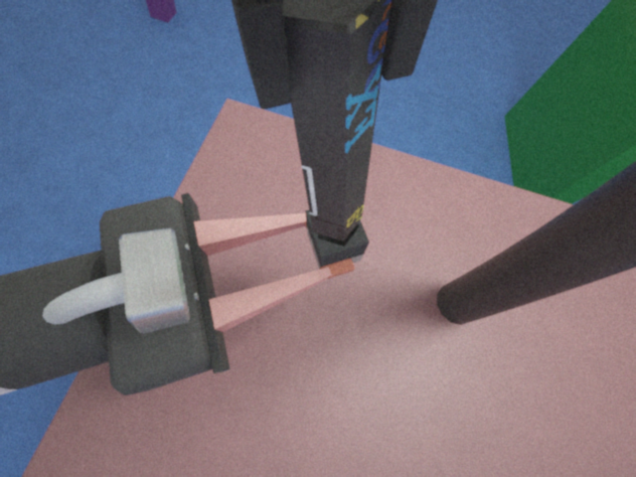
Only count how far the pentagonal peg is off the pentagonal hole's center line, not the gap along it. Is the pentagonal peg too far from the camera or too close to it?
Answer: Too close to the camera, by 8 mm.
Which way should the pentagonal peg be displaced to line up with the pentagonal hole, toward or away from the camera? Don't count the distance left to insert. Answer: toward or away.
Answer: away
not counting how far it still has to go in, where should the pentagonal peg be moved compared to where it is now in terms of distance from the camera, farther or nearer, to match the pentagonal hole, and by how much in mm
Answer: farther, 8 mm
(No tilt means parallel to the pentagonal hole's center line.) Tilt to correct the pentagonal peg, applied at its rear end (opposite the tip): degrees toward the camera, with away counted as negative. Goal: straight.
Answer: 5°
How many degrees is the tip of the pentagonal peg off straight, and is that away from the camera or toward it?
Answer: 5°, toward the camera
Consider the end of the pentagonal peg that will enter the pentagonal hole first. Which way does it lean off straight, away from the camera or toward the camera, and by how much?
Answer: Toward the camera, 5°
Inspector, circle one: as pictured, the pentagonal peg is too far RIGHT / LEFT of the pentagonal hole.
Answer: Left
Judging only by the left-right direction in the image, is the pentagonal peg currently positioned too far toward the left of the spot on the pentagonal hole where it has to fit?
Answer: Yes
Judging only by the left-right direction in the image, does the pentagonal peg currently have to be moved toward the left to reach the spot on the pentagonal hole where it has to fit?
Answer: No
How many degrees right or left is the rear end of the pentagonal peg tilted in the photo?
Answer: 4° left.
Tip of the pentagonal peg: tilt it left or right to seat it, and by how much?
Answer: Left by 4°
